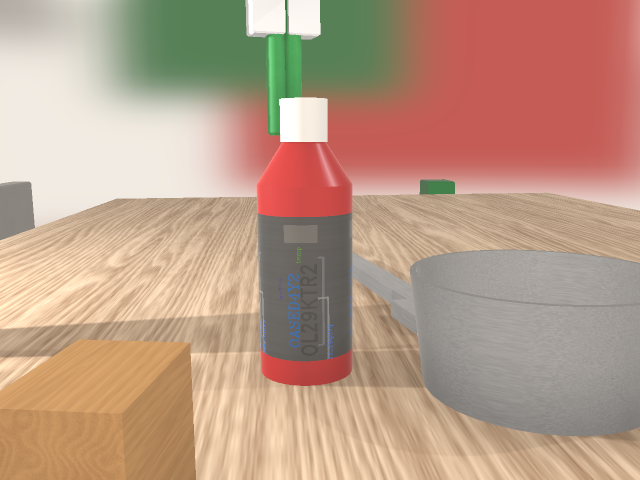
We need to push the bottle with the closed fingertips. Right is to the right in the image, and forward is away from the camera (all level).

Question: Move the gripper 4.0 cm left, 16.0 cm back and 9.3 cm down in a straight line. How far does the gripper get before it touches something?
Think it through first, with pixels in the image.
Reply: Path of the gripper's tip: (285, 135) to (170, 359)
Height above the table: 14.4 cm to 5.2 cm
After 2.2 cm, a finger hits the bottle at (290, 150).
Answer: About 2.2 cm
